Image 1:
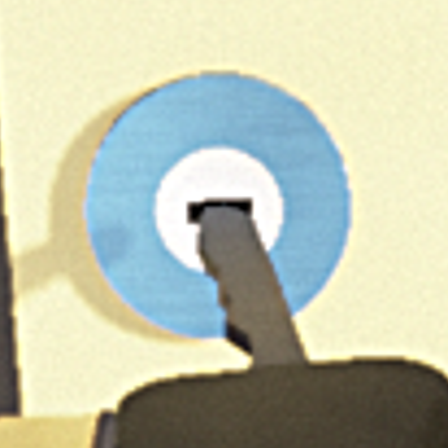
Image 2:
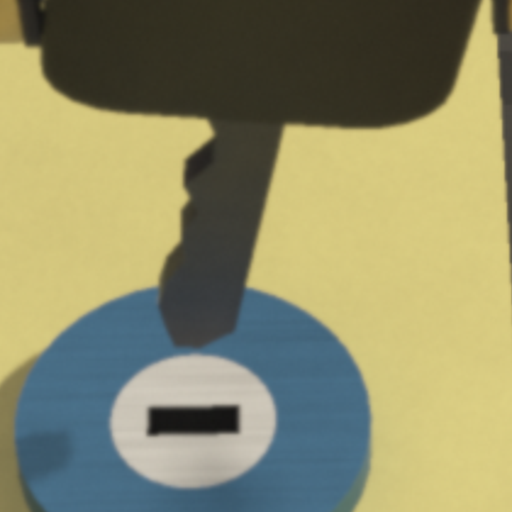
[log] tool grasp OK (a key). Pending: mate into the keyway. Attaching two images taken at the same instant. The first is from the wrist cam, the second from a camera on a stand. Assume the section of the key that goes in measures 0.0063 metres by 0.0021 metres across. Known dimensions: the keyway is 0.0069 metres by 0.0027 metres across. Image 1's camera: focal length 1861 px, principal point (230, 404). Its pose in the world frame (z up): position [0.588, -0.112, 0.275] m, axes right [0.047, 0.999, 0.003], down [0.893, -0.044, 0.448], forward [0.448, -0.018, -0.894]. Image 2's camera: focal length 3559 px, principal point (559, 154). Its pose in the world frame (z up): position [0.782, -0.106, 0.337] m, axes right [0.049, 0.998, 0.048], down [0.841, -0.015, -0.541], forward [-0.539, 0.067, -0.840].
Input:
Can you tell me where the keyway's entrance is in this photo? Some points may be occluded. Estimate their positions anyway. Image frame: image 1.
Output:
(219, 211)
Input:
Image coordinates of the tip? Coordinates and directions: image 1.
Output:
(216, 216)
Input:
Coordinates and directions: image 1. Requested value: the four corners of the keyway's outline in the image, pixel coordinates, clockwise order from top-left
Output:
(183, 199), (253, 196), (254, 223), (185, 226)
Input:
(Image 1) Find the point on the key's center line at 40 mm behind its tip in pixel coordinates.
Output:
(288, 422)
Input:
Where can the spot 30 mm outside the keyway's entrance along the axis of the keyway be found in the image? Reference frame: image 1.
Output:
(215, 292)
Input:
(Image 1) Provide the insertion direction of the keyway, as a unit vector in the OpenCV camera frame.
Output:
[0.00, -0.32, 0.95]
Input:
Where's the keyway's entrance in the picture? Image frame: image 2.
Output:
(193, 420)
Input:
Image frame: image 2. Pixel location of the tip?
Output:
(187, 334)
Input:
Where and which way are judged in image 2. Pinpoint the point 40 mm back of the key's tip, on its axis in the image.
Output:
(250, 48)
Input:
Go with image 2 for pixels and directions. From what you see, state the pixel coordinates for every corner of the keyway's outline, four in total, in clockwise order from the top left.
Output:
(147, 406), (239, 405), (239, 434), (146, 436)
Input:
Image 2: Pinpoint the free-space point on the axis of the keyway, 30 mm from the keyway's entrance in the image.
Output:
(177, 161)
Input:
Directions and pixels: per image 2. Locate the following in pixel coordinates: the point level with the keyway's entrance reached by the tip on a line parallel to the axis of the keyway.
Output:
(191, 404)
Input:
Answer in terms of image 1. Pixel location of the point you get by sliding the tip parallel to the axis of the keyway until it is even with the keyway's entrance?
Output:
(217, 196)
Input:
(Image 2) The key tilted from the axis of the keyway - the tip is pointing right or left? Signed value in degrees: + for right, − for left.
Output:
-7.4
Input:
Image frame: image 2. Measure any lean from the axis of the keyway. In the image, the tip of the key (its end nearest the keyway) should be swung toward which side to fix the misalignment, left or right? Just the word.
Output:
right
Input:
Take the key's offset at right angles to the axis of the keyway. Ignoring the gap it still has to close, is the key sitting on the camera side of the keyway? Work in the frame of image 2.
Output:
No
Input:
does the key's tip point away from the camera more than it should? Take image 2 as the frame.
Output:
yes
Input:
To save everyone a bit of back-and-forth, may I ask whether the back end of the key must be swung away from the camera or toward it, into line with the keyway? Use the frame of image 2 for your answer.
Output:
Away
